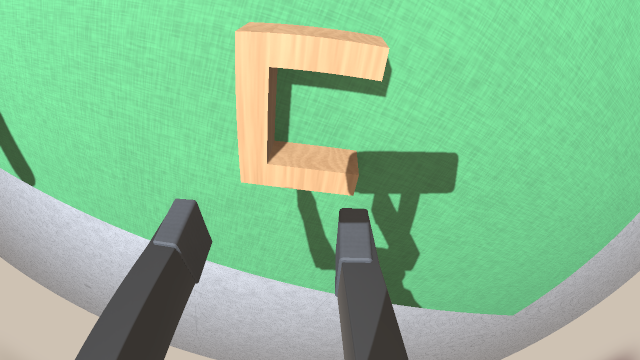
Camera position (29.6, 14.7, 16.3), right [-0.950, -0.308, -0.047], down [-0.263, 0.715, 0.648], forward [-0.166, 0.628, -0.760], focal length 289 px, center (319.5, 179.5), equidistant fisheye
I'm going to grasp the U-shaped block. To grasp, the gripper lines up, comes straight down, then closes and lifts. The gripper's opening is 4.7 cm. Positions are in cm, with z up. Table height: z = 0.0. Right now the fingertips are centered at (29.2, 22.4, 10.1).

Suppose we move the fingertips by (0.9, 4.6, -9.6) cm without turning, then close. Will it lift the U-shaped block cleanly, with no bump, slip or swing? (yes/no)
no

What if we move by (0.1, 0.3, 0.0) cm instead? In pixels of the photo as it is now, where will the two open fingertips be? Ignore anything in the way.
(203, 227) and (331, 236)

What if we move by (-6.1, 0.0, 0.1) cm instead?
(364, 264) and (473, 261)

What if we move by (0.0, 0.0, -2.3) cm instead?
(223, 181) and (337, 186)

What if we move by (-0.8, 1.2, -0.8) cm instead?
(228, 230) and (344, 237)

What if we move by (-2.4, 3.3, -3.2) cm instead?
(267, 226) and (358, 231)

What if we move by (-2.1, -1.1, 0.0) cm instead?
(267, 218) and (408, 223)

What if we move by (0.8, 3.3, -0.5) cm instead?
(192, 251) and (292, 261)

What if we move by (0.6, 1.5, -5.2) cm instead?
(225, 161) and (315, 164)
